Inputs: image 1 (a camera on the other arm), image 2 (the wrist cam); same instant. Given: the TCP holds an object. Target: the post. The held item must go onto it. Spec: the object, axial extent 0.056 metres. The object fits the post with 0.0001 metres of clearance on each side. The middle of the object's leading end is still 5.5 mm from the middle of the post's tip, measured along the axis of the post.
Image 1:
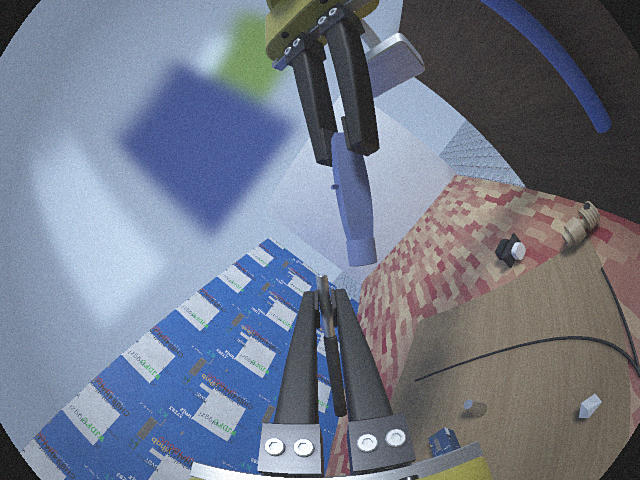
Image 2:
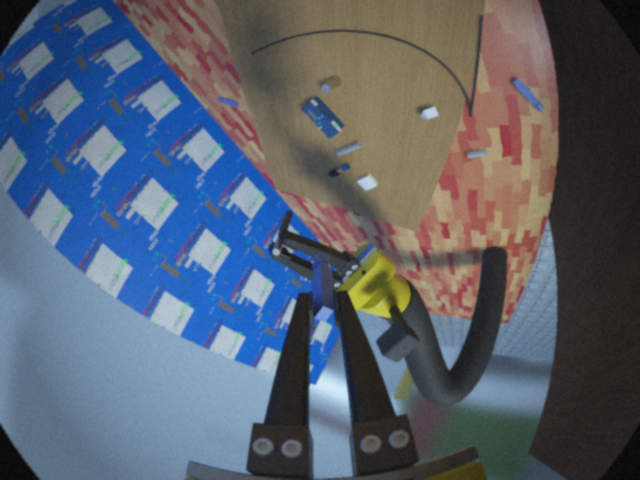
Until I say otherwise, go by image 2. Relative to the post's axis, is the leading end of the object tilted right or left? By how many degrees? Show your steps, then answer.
Leading end at (321, 260)
50 mm back along its center line: (323, 306)
If it were straight, that would be at (323, 306)
The difference has a component of 0.0 px left
At about 1.91 px/mm, that's 0.0 / 1.91 = 0.0 mm
Its rear end leans asin(0.0 / 50) = 0° that way
Final answer: 0°
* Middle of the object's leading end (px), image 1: (363, 264)
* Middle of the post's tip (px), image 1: (321, 275)
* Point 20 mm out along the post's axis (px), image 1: (316, 237)
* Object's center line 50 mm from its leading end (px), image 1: (345, 147)
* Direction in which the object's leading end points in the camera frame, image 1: [0.14, 0.99, -0.02]
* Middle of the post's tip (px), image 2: (276, 252)
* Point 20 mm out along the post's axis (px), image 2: (271, 266)
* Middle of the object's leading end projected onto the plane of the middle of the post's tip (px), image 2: (320, 257)
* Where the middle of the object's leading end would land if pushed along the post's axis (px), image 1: (365, 277)
